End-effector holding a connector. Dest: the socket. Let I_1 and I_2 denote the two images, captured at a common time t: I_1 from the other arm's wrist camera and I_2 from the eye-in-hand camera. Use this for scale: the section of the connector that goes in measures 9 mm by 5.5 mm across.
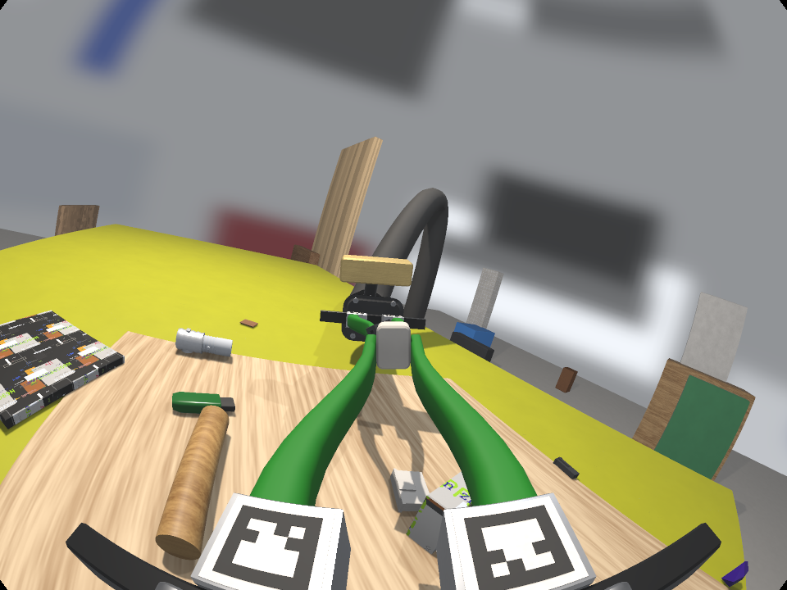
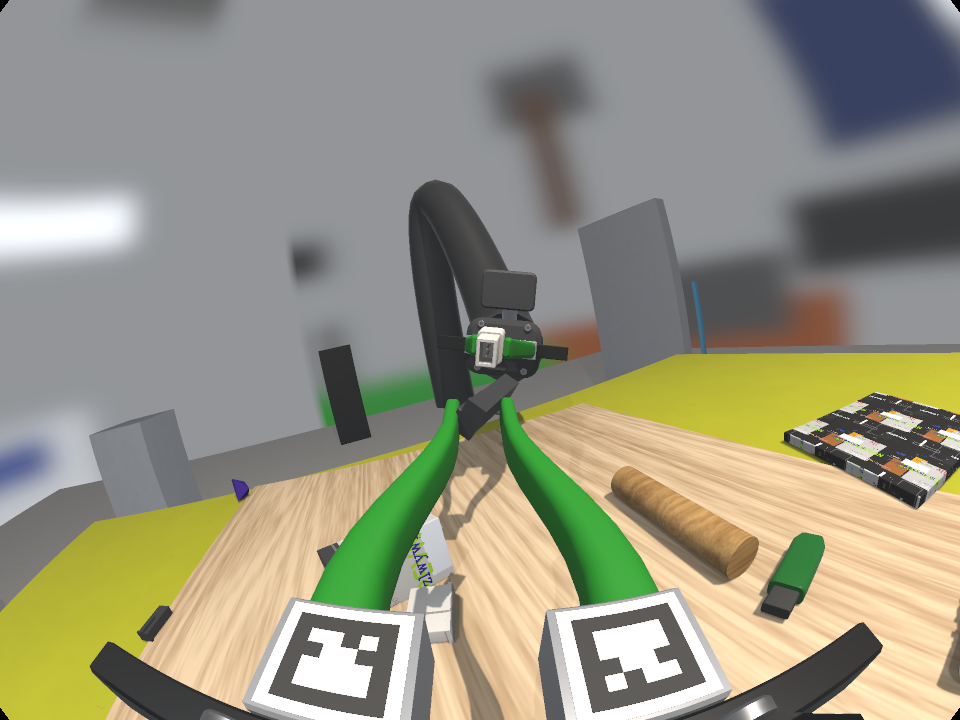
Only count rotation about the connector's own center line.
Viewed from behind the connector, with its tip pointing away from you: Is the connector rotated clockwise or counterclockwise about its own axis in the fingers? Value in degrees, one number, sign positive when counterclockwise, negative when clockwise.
-30
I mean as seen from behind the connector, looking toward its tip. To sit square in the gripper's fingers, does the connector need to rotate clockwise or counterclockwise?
counterclockwise
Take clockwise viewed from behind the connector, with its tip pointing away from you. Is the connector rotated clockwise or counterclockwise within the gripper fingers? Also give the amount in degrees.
clockwise, 30 degrees
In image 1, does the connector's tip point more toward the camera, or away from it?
toward
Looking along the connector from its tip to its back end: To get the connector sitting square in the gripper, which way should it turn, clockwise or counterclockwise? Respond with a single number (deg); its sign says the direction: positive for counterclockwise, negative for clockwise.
-30
